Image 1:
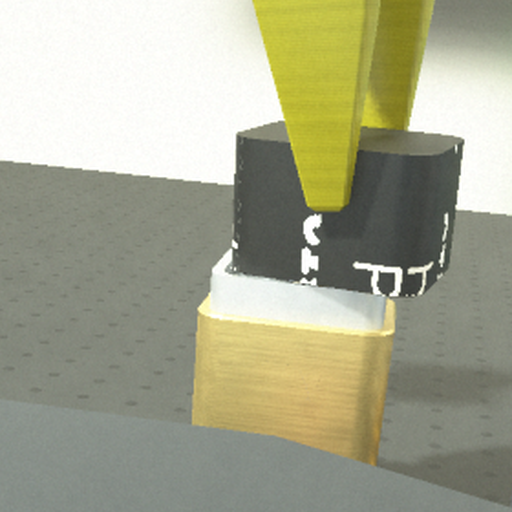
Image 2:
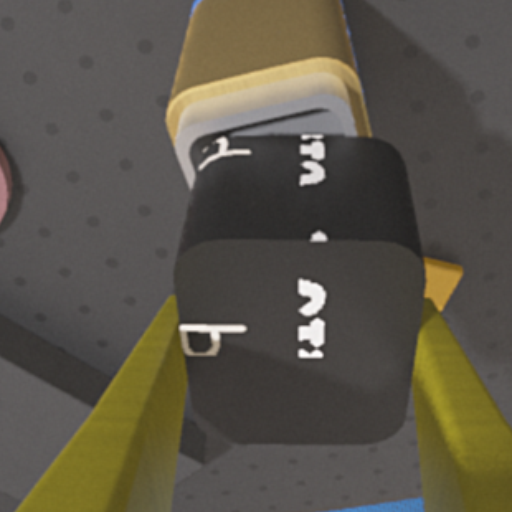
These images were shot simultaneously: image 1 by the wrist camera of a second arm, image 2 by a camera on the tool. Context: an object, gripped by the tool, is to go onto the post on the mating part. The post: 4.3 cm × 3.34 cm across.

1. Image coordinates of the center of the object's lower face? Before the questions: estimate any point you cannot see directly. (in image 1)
(341, 266)
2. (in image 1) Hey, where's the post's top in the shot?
(304, 269)
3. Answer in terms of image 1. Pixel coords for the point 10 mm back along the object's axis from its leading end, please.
(344, 227)
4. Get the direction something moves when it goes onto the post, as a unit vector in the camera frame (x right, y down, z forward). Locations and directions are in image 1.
[-0.08, 0.93, 0.37]
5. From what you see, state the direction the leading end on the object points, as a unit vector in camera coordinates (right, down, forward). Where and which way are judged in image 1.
[-0.05, 0.92, 0.40]
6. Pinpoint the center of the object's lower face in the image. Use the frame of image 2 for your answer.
(301, 241)
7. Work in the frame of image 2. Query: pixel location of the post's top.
(284, 203)
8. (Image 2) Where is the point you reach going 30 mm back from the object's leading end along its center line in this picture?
(299, 347)
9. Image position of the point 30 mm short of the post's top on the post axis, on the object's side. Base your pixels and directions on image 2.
(287, 307)
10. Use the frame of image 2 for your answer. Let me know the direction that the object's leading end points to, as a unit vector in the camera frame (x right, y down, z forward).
[0.01, -0.65, 0.76]
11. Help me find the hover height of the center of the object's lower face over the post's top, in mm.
1 mm
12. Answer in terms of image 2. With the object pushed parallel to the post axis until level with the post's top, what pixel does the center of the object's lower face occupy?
(301, 237)
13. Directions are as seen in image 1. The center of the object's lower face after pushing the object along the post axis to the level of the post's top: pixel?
(341, 272)
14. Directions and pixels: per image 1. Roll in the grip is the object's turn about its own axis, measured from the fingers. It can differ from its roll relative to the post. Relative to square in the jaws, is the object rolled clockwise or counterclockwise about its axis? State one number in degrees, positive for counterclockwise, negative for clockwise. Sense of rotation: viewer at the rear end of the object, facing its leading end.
0.0
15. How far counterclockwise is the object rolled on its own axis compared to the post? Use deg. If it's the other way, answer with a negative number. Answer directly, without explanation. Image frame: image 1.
-13.8
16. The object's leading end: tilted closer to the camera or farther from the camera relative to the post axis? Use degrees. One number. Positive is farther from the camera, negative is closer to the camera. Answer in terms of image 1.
2.1
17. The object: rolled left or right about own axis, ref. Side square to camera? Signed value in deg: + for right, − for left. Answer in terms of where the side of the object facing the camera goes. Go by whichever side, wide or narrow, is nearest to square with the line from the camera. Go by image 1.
-16.7
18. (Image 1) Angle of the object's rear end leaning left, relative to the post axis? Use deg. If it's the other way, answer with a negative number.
1.7
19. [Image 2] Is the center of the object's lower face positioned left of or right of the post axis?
Right
